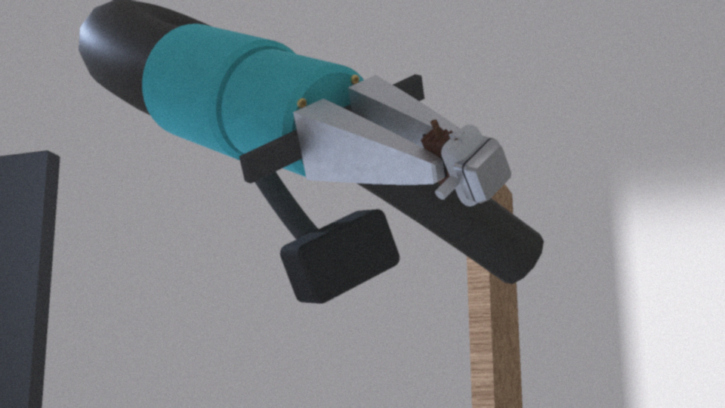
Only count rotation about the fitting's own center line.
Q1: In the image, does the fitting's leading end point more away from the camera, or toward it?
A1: toward
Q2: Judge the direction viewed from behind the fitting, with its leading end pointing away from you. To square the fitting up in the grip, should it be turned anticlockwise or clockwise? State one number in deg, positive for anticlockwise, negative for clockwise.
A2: +17
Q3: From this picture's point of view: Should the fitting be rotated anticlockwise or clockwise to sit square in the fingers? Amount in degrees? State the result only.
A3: 17° clockwise
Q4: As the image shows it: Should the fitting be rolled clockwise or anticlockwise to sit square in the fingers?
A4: clockwise
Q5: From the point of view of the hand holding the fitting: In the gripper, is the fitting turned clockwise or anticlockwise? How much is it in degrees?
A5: 17° clockwise
